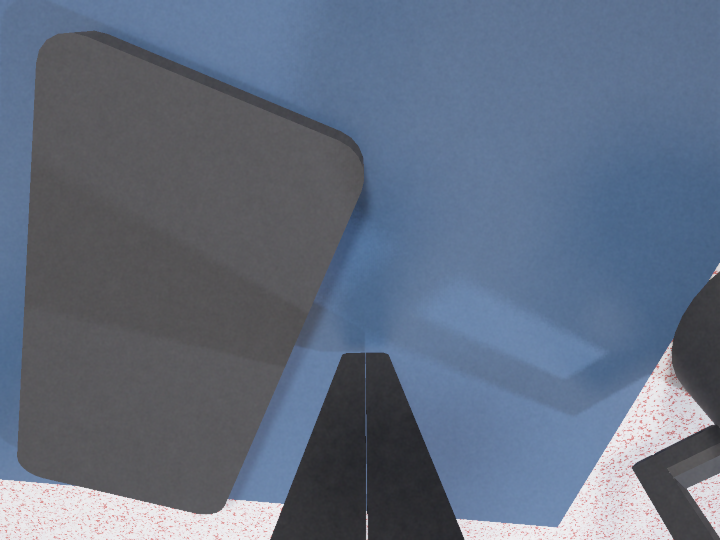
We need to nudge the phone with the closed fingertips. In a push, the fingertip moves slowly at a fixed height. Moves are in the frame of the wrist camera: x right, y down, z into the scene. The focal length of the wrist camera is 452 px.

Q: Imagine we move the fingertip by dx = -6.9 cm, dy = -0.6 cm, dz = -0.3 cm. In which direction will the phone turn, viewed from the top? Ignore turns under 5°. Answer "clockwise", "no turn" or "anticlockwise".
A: no turn

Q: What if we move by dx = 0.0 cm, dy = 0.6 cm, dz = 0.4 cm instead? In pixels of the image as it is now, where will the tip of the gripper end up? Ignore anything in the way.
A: (365, 377)
